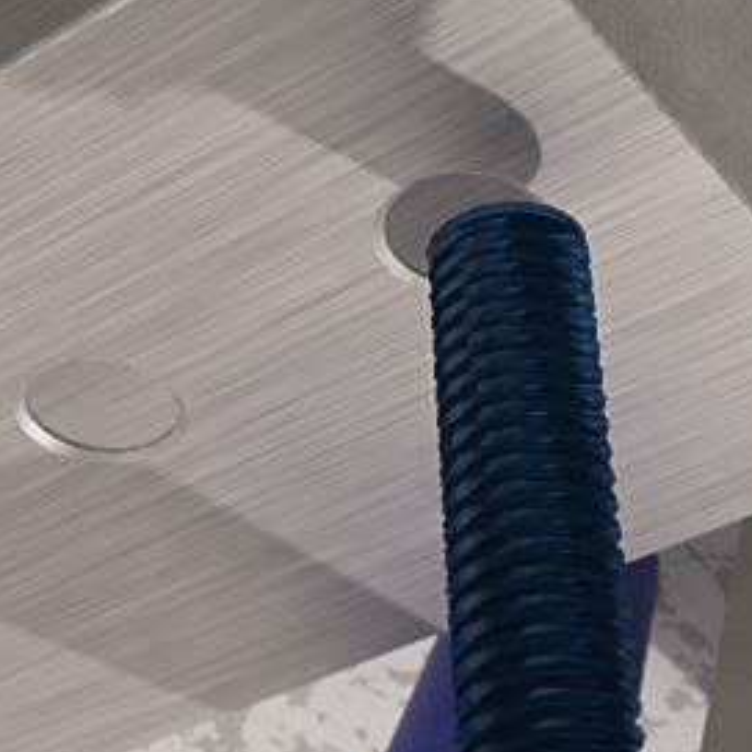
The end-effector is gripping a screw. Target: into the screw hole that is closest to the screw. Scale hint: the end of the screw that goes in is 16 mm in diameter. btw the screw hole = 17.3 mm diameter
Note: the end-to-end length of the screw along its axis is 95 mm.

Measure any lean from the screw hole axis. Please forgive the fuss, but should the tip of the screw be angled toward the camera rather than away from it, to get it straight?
No
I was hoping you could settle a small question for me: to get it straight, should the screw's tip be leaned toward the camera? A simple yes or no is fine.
No
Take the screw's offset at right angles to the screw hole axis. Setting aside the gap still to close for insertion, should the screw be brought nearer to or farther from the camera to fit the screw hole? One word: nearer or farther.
farther
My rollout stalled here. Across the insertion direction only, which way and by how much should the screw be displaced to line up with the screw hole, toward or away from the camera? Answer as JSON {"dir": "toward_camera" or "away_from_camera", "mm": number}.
{"dir": "away_from_camera", "mm": 8.8}
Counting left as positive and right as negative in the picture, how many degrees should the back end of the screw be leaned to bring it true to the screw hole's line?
6°
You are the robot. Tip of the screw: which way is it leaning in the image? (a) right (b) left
b
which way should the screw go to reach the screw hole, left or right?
left
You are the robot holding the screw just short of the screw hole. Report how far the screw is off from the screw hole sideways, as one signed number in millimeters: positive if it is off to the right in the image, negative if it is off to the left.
+4.1 mm
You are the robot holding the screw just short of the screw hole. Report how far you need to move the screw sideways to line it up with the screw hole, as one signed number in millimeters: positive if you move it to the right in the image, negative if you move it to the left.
-4.1 mm
